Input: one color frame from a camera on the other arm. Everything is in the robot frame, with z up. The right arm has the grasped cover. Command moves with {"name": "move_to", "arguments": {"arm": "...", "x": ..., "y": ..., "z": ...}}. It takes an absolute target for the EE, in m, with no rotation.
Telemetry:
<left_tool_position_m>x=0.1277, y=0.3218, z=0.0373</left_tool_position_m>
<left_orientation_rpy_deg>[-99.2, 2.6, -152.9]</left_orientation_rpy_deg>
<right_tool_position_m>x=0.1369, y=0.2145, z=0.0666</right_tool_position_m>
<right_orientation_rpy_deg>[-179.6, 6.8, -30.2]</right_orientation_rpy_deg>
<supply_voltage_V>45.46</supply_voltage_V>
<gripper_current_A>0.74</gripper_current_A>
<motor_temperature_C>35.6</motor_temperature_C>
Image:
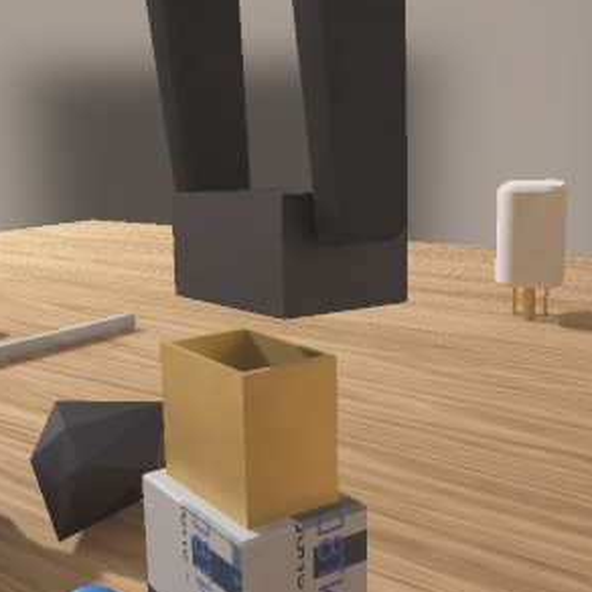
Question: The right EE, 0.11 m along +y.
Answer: {"name": "move_to", "arguments": {"arm": "right", "x": 0.1369, "y": 0.3245, "z": 0.0666}}
